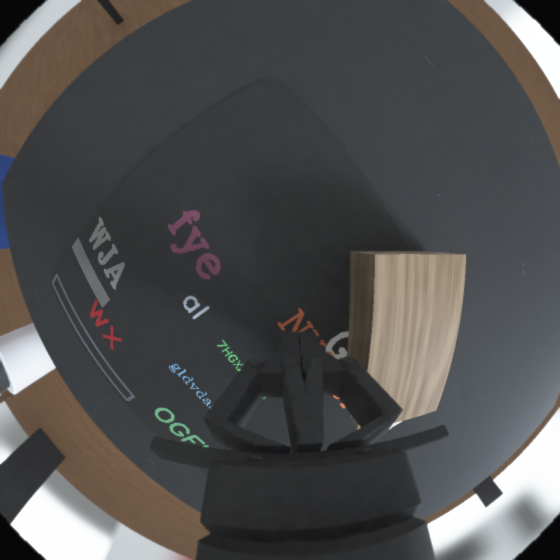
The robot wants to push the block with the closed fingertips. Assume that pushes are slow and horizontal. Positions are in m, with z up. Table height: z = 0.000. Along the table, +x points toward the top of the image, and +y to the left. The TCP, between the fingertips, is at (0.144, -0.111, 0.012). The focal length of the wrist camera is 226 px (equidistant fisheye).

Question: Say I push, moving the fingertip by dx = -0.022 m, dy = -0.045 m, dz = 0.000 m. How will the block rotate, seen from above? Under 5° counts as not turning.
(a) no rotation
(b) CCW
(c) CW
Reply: b

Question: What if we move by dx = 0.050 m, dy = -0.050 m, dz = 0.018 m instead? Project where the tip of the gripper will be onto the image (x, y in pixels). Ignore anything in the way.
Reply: (408, 254)

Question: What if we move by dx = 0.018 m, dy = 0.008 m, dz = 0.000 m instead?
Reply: (283, 312)

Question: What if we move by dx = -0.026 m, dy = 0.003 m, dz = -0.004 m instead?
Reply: (291, 379)
